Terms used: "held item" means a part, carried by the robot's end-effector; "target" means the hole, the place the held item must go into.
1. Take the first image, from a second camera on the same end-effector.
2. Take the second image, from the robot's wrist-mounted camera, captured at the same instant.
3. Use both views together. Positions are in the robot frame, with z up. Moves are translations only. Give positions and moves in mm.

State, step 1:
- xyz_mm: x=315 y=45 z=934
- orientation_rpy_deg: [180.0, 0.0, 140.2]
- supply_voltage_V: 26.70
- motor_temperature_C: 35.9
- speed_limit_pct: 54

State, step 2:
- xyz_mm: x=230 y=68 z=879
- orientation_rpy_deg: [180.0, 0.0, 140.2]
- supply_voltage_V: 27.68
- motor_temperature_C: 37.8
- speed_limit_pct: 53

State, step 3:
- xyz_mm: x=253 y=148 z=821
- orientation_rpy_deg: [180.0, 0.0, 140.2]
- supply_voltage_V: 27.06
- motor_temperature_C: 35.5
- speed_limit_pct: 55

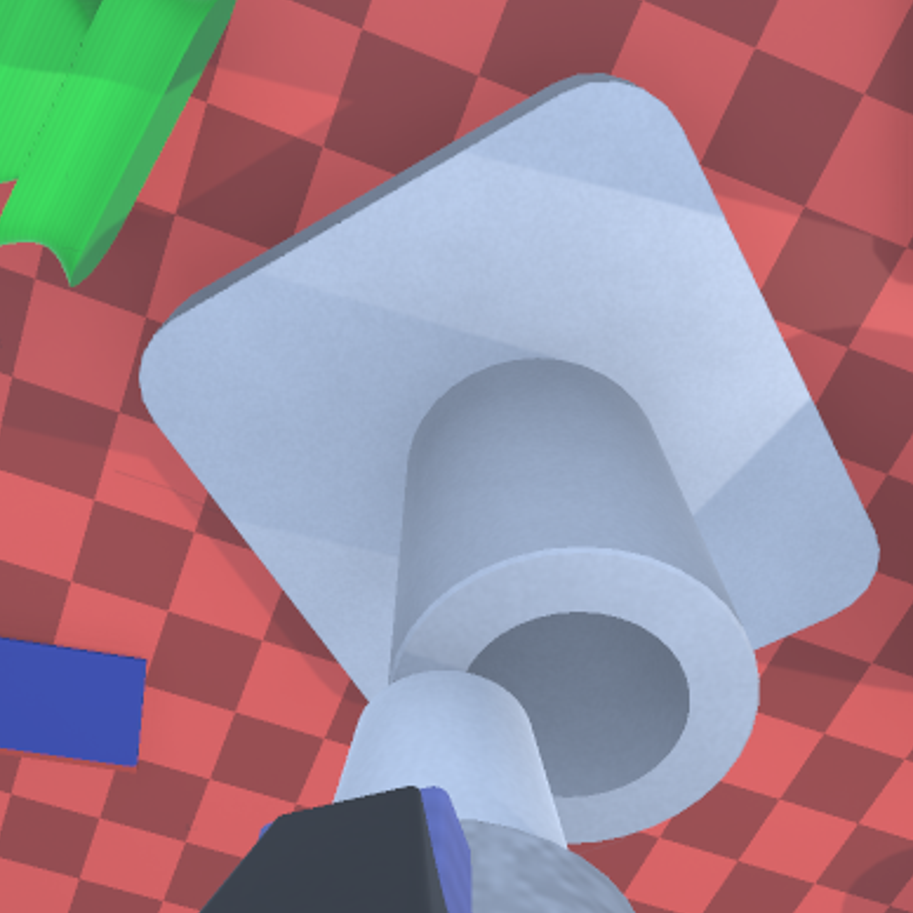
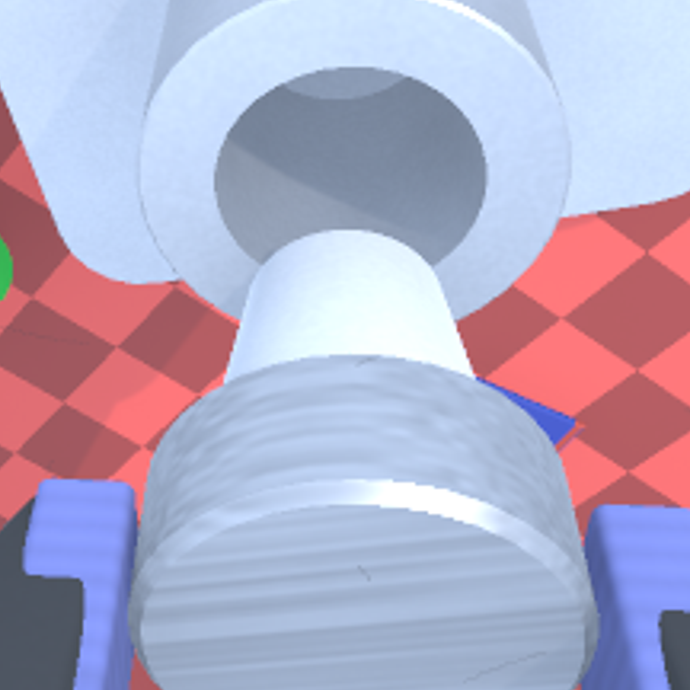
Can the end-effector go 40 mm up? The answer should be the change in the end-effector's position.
x=0 y=0 z=40
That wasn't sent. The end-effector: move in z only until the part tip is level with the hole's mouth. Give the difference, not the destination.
x=0 y=0 z=0
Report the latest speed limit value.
55%
